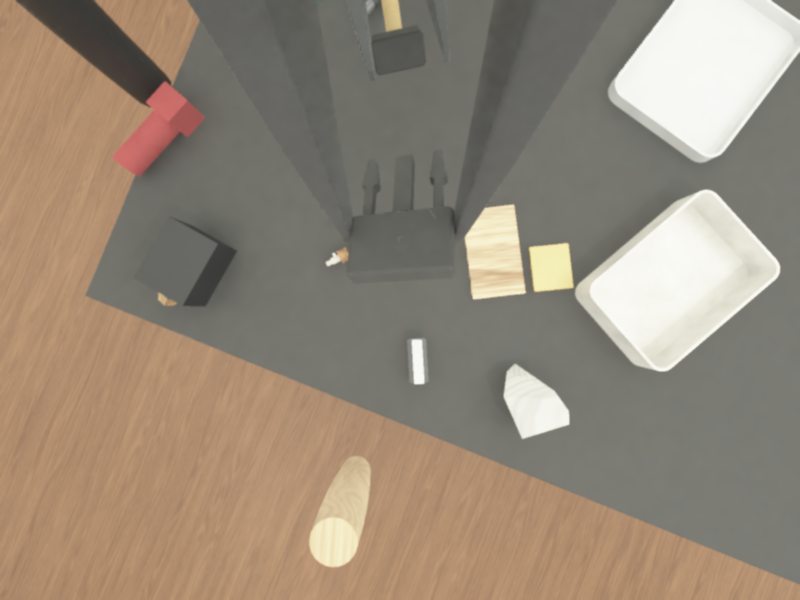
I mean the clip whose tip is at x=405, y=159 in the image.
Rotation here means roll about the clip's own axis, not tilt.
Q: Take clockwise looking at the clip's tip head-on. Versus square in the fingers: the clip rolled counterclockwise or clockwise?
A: clockwise
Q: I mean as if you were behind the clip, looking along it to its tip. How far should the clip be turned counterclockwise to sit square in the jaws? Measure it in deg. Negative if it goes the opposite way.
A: -12
